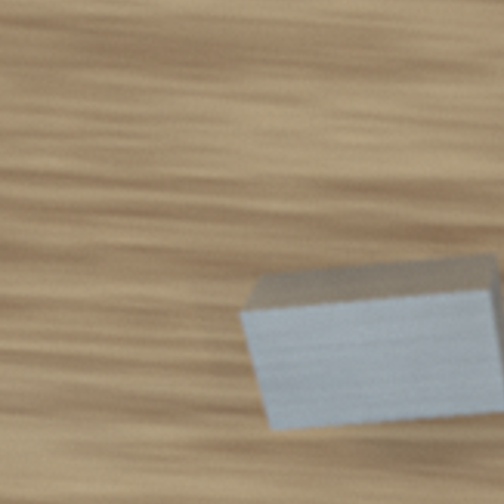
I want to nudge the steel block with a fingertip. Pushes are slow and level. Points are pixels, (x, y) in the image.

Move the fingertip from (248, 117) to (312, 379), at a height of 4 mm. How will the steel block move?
It slides, and turns counterclockwise by about 35° (seen from above).

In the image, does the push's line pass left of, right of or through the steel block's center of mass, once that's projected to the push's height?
Left of it

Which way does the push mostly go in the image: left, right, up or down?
down
